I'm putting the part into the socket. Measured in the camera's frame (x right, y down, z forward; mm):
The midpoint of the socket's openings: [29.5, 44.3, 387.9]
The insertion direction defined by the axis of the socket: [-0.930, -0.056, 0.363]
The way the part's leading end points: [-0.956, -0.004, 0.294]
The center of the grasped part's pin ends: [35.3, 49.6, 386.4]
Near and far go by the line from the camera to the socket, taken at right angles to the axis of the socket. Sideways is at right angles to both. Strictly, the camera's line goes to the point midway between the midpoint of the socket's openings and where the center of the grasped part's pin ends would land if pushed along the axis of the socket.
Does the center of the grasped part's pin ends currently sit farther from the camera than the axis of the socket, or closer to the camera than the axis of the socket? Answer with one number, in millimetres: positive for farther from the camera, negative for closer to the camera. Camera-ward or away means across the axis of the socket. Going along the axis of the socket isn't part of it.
1.5

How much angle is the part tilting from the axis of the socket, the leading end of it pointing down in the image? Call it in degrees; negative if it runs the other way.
4

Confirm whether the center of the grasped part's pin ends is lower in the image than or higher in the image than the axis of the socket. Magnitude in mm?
lower, 4.7 mm

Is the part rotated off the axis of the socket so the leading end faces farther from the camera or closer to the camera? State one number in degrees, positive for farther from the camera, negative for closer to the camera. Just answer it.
-4
